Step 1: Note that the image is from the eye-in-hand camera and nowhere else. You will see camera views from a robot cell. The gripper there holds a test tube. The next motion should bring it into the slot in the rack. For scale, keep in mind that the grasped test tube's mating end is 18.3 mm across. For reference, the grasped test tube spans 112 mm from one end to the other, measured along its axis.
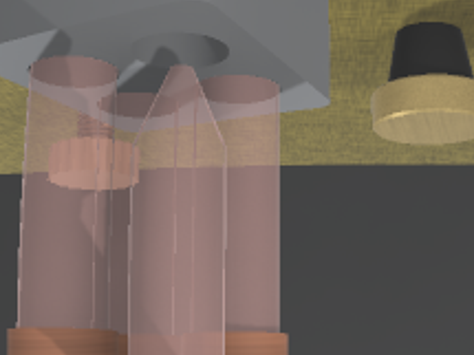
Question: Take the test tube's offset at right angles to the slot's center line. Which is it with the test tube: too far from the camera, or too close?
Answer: Too far from the camera, 4.8 mm.
